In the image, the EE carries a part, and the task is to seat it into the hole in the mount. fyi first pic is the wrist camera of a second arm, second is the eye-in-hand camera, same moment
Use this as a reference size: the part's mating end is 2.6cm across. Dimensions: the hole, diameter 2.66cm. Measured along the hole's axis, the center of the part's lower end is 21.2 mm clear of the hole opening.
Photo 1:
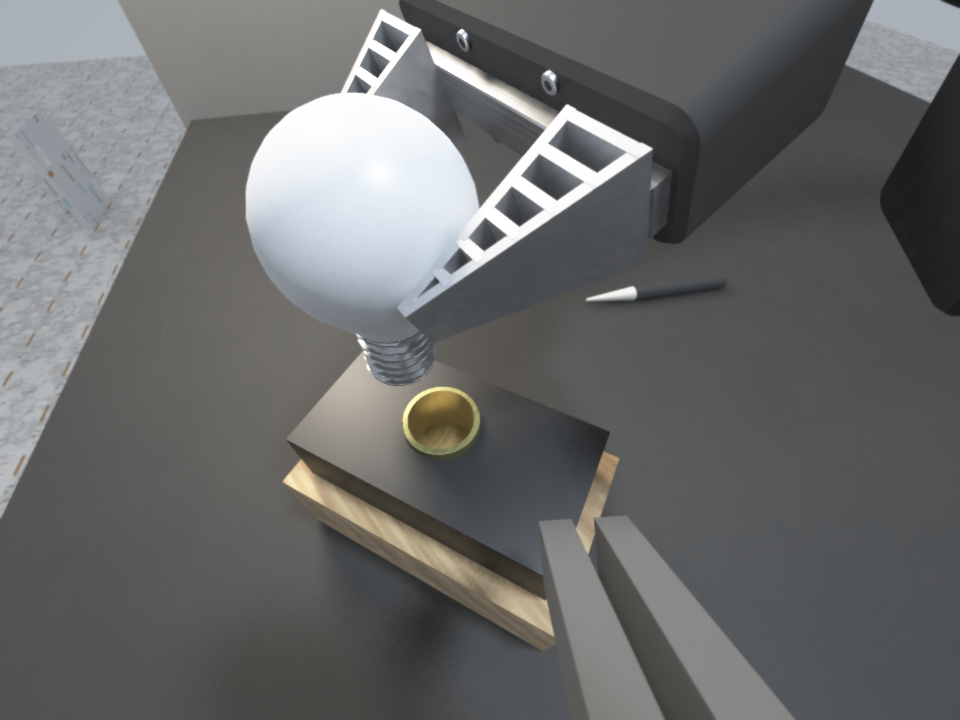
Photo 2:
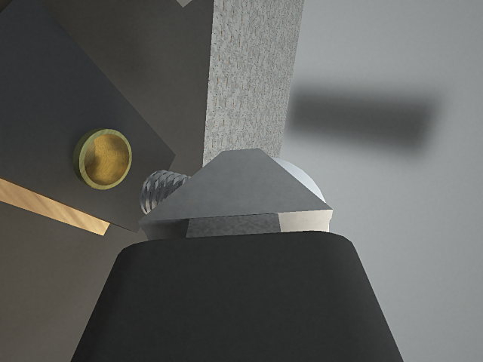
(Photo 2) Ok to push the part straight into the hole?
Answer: No. Move the part 10.0 mm toward the top of the picture and 16.0 mm nearer to the camera. Then guide it straight in.
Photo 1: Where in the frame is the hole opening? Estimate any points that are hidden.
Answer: [440, 418]
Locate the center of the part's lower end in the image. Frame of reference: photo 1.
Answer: [402, 359]
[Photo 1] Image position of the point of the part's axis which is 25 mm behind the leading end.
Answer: [391, 313]
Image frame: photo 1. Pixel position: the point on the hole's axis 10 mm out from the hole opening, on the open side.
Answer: [438, 404]
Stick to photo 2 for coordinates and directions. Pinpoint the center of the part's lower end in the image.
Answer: [155, 193]
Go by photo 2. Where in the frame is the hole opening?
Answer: [108, 160]
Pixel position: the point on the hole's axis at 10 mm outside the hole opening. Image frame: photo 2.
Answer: [123, 163]
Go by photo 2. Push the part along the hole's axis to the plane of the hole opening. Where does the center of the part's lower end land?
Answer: [125, 184]
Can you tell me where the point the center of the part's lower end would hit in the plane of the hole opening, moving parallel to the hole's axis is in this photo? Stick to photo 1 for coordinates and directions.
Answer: [409, 391]
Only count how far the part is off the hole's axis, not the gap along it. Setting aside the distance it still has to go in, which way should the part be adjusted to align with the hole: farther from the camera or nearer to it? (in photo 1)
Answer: Nearer
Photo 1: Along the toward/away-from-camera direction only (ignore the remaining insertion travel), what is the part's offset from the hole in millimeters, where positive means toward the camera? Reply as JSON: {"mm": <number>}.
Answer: {"mm": -16.0}
